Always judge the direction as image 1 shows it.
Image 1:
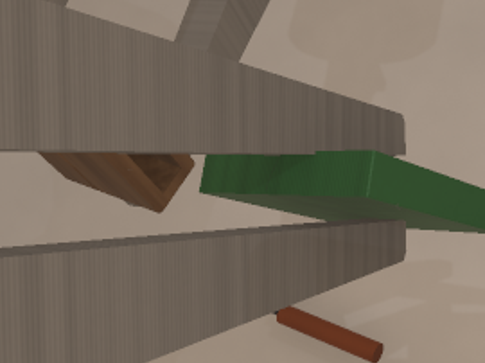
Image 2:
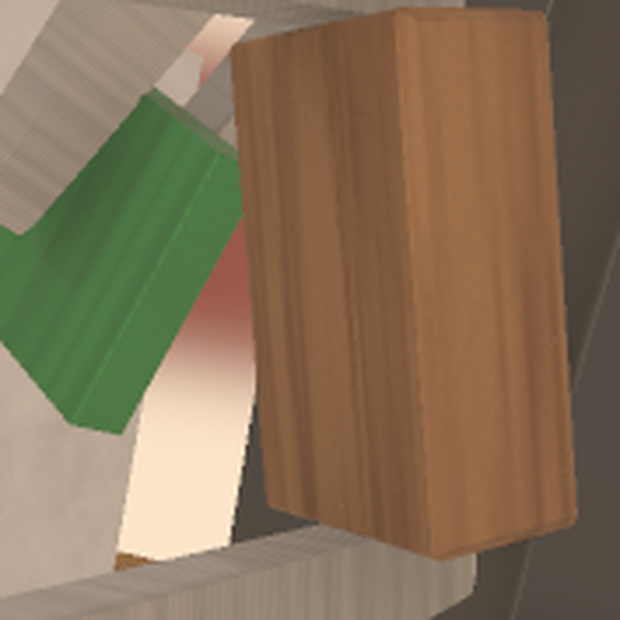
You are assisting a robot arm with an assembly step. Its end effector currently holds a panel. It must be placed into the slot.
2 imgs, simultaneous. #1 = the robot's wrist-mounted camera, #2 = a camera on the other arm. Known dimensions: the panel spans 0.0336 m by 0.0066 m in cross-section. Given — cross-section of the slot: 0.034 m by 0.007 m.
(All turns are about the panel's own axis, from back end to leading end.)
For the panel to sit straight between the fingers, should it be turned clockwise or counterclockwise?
Counterclockwise
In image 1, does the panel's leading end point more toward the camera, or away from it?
Away
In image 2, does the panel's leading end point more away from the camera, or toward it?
Toward
